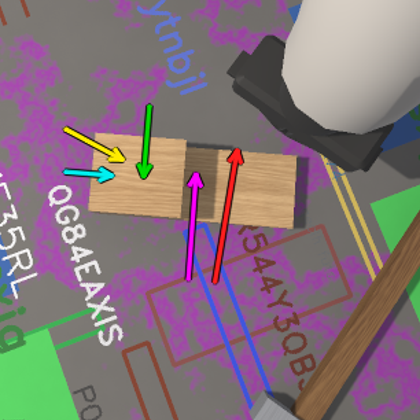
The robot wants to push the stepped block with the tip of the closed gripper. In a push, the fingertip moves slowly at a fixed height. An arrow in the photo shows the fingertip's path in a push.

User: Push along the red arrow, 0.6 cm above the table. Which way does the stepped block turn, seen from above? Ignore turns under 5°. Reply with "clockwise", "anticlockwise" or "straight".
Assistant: anticlockwise
